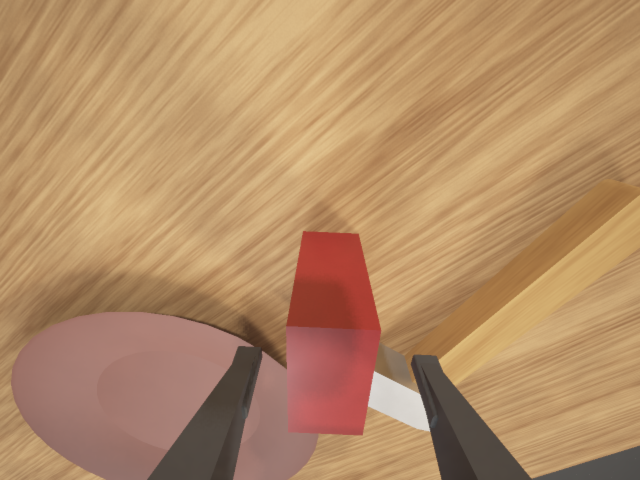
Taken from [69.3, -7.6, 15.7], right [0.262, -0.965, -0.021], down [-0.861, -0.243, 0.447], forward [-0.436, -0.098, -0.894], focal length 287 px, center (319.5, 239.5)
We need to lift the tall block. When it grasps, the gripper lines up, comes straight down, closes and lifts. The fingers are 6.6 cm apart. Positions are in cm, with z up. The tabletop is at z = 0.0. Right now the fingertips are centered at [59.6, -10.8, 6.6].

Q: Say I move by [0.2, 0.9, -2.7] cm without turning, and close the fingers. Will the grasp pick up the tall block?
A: Yes.

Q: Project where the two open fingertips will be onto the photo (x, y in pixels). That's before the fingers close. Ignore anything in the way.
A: [256, 303] and [382, 309]
